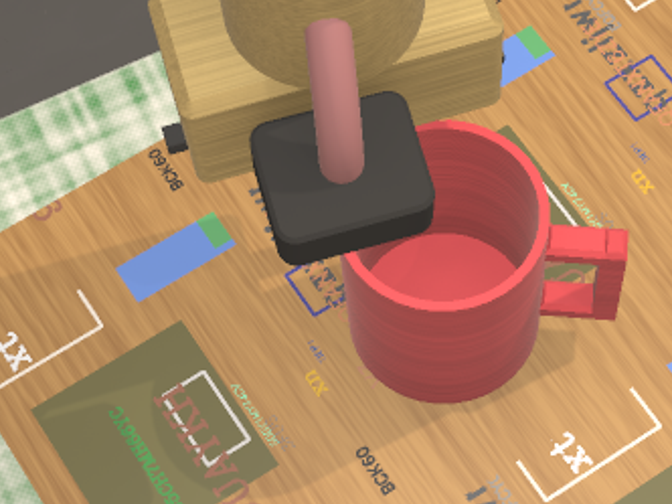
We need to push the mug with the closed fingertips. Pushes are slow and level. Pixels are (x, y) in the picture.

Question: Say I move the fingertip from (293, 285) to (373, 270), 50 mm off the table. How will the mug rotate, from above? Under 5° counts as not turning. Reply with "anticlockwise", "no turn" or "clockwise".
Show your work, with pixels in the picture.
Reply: In the picture, it goes mostly right.
The center of mass is at (460, 275). Projected to the push's height, it's at (460, 258).
The push's line passes through the center of mass.
Pushing right, through the center of mass, slides it with almost no turn.
Answer: no turn
